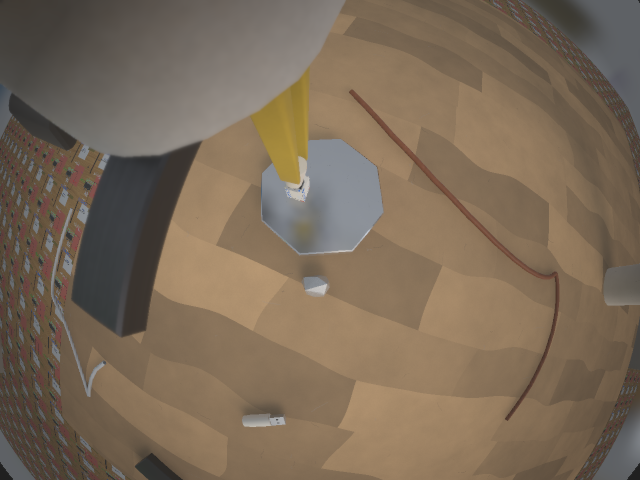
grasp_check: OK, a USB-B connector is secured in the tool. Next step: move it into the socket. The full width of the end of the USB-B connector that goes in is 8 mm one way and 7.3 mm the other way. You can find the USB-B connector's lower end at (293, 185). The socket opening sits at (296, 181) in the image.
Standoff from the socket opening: 0.9 mm
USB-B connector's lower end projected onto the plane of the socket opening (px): (293, 185)
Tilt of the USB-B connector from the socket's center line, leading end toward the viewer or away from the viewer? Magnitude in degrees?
Hard to tell from this view: probably between 24° toward and 27° away. I'd look again from closer, or from another side.
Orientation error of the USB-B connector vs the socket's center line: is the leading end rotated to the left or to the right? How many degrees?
Unclear from this view: probably between 35° left and 16° right. A closer look or another angle would help.
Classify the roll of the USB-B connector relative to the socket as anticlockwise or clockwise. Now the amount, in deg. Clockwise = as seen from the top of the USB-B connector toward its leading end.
4° anticlockwise
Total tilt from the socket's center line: 10°
